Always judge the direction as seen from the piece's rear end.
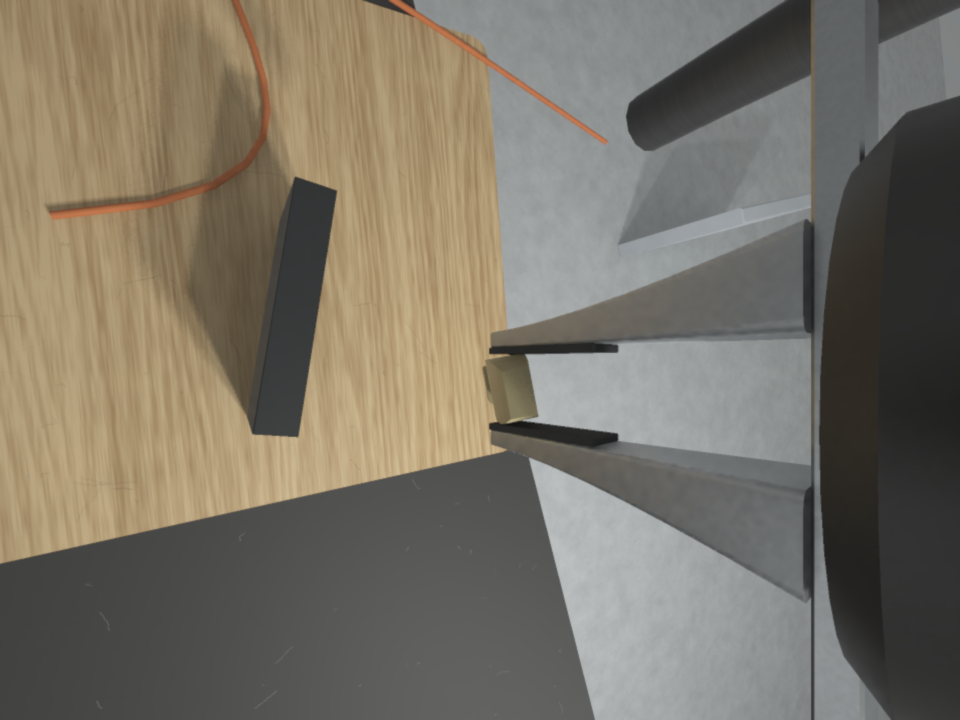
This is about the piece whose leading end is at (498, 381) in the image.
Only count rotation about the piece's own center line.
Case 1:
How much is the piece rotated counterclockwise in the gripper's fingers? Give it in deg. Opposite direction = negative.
11

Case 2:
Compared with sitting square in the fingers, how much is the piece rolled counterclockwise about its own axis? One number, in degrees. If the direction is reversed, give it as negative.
11
